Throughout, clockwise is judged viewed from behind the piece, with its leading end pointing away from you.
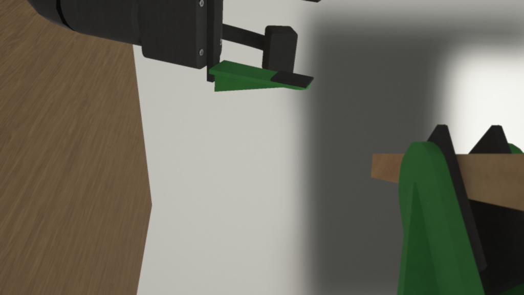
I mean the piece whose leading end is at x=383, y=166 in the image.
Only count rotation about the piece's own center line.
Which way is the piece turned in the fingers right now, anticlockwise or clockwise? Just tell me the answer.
clockwise

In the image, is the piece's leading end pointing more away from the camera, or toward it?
away
